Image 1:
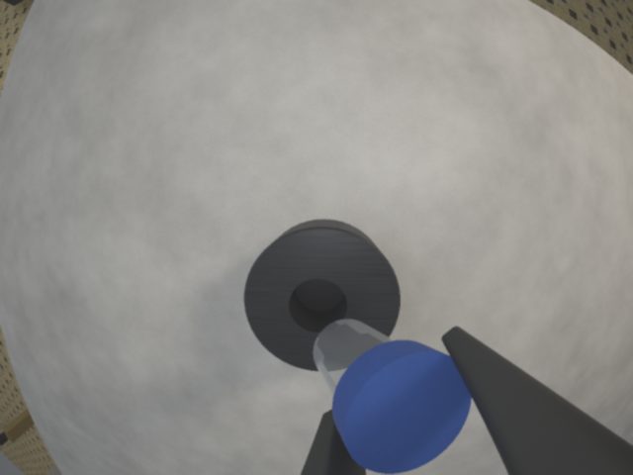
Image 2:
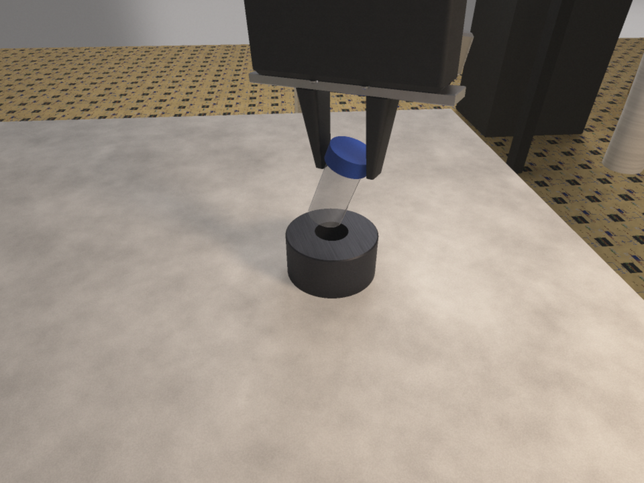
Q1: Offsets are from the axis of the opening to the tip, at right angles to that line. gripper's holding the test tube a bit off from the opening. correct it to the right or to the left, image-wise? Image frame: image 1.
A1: to the left
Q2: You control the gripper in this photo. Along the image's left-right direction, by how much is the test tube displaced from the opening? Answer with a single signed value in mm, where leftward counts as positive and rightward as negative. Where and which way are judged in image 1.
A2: -11.8 mm
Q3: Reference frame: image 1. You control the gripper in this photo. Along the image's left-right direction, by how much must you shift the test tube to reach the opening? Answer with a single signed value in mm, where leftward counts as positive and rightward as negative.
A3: +11.8 mm
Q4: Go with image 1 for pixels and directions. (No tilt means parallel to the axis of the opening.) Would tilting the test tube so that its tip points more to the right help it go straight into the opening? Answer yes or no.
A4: yes
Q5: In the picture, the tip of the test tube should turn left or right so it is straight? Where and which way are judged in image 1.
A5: right
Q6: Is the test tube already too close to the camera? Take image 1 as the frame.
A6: No
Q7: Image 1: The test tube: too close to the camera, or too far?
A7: Too far
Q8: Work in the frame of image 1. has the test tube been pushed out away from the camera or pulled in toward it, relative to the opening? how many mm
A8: pushed out away from the camera, 9.5 mm
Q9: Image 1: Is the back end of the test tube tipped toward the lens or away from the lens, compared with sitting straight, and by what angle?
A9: Toward the lens, 15°
